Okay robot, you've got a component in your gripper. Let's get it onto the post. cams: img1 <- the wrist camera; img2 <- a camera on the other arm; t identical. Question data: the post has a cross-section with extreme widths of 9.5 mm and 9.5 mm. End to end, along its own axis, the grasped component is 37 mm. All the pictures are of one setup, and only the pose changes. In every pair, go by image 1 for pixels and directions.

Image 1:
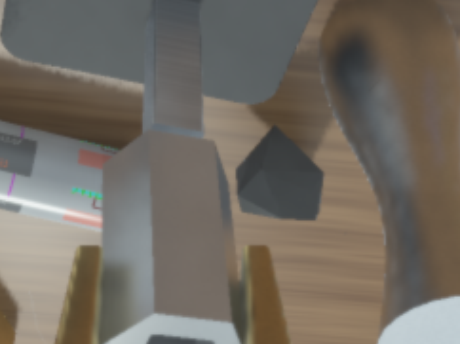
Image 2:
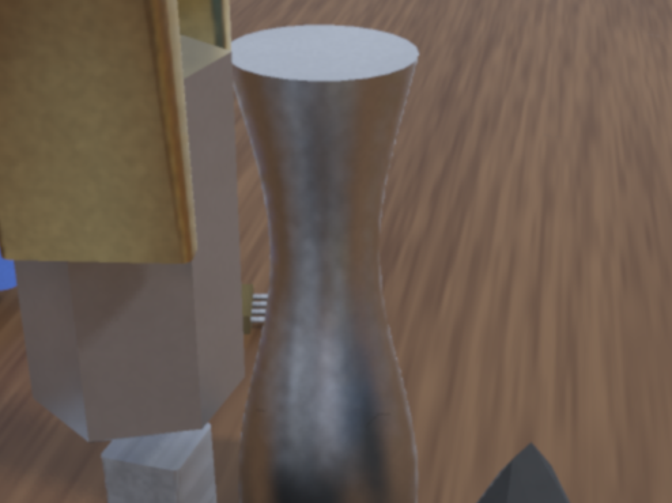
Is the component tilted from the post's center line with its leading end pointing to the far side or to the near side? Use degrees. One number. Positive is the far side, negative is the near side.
0

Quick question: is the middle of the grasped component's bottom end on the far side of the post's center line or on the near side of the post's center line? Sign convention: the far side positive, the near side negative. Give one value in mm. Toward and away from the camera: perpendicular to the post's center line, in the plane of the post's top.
-1

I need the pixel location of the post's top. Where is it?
[172, 146]

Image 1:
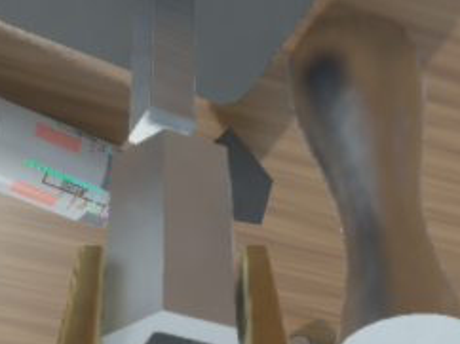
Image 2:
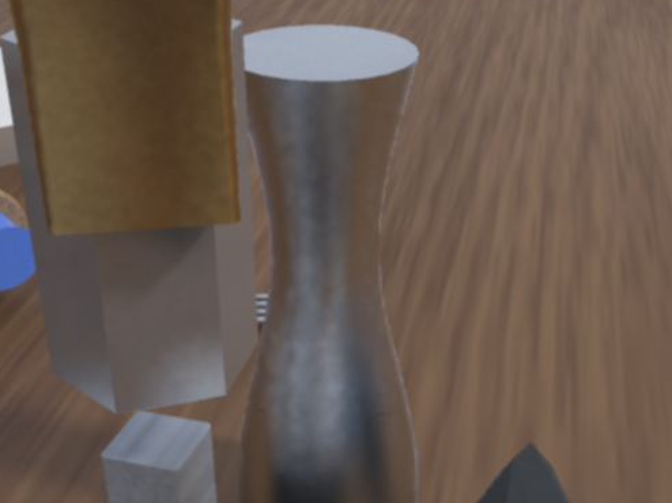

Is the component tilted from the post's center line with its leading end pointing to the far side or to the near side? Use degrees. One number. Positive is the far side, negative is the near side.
0

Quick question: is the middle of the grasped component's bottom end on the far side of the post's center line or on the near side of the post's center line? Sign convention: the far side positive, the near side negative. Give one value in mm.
1

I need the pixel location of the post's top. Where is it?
[162, 131]

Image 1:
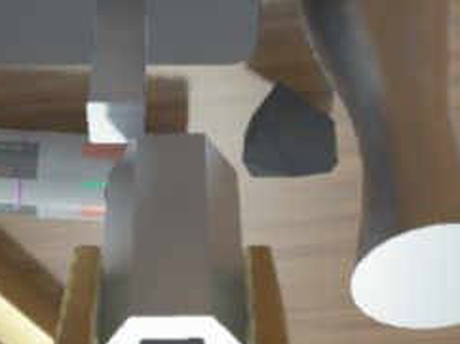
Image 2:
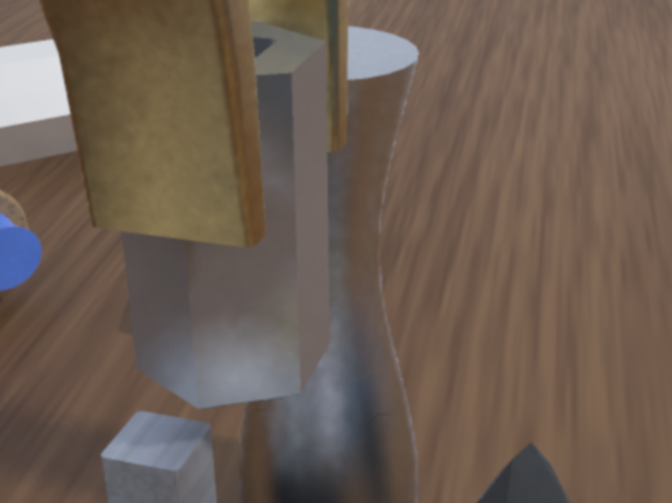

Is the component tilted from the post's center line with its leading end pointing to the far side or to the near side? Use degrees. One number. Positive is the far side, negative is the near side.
0

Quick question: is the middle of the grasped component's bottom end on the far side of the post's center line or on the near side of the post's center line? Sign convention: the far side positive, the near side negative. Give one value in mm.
5

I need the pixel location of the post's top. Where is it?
[116, 123]

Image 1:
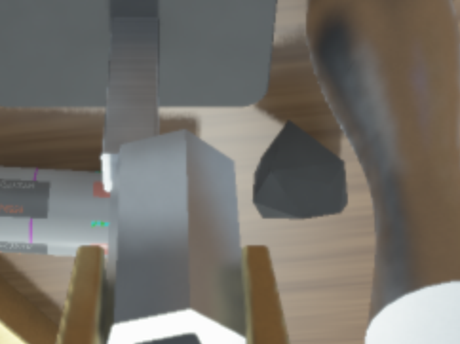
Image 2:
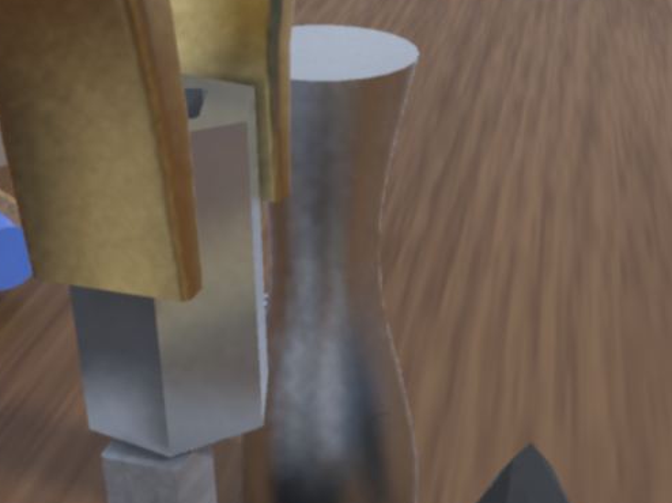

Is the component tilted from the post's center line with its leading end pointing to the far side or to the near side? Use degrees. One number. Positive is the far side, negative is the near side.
0

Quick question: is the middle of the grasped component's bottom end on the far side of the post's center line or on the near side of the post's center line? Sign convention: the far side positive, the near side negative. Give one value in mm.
0

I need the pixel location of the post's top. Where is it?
[130, 172]

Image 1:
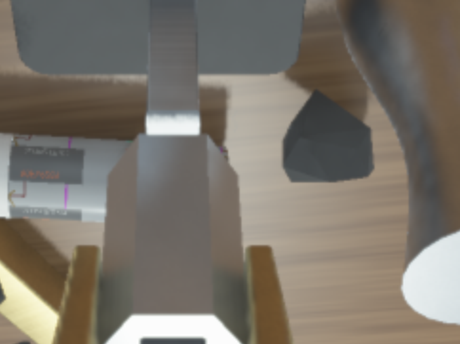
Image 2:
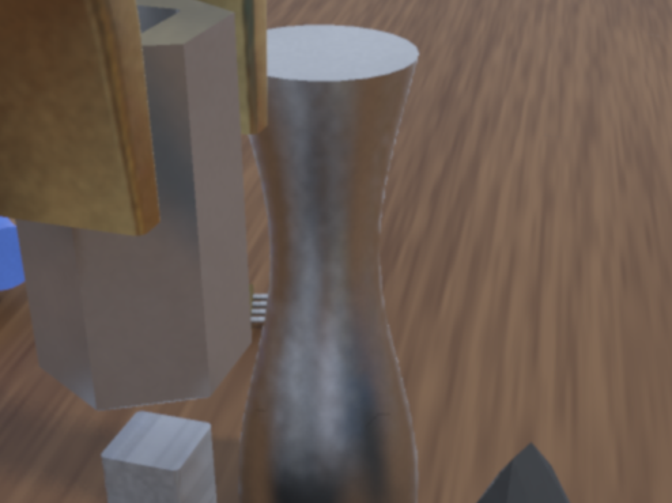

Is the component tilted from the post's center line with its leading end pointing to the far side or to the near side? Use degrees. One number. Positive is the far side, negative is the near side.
0

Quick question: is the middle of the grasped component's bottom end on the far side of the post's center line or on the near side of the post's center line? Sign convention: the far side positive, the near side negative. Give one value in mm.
0

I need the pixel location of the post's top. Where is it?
[172, 129]
